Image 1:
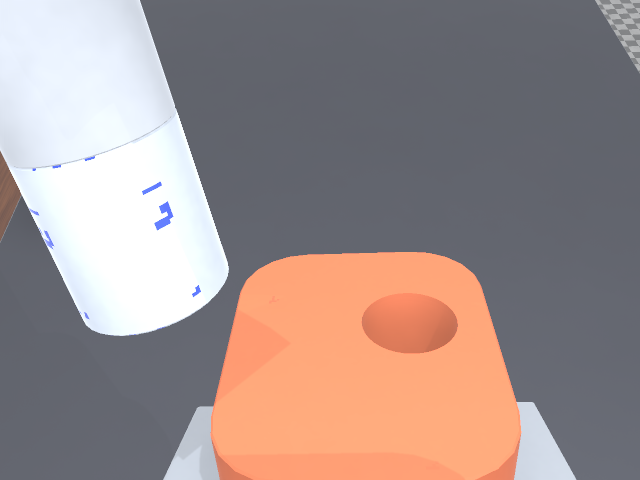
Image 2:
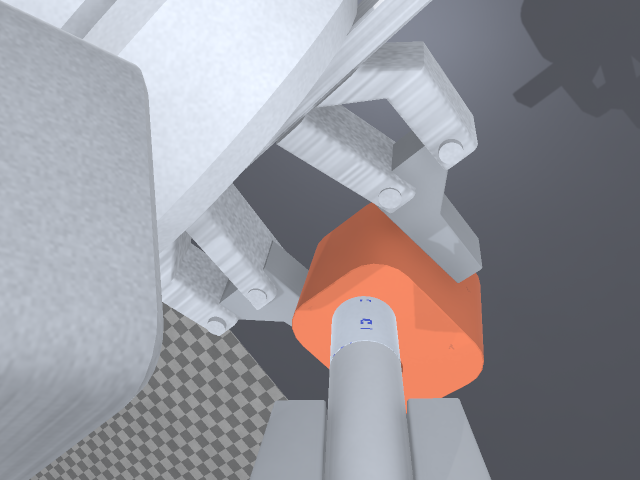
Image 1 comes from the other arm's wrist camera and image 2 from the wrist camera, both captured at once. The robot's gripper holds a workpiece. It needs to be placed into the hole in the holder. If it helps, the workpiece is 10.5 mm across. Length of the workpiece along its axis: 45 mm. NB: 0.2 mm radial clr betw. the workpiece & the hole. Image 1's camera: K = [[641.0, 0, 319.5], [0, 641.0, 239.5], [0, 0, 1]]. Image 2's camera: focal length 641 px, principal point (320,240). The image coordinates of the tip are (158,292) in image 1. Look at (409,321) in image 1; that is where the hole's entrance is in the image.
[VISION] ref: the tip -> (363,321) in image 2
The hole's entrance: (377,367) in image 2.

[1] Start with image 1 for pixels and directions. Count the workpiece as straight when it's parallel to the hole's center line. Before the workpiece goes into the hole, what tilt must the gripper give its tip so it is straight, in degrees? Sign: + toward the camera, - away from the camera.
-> -3°
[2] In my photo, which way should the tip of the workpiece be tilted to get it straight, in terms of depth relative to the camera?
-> Away from the camera
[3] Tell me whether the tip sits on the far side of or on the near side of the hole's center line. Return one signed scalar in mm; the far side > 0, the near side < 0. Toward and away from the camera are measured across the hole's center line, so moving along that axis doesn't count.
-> -20.1
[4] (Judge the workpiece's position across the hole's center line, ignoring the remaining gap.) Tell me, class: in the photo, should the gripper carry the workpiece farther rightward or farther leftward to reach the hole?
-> It should carry it farther rightward.
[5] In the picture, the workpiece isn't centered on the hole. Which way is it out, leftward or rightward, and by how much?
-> Leftward, 21.7 mm
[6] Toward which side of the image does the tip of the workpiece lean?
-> Right
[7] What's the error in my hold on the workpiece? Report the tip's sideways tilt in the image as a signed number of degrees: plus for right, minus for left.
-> 9°
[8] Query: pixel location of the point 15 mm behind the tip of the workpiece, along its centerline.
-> (74,86)
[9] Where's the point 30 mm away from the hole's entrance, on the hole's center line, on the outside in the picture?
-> (414,62)
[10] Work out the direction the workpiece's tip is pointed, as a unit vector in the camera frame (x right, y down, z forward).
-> [0.21, 0.85, 0.48]
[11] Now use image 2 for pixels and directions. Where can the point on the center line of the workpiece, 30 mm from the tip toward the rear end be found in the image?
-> (368,463)
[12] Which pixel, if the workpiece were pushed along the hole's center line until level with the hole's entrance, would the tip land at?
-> (377,251)
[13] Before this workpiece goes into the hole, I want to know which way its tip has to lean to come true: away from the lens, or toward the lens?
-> Toward the lens
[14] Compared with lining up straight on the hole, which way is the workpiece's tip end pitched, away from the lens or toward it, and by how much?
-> Away from the lens, 6°
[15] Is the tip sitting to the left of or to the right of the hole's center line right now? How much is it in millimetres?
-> Left, 3.9 mm
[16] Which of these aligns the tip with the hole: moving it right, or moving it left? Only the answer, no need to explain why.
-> Right
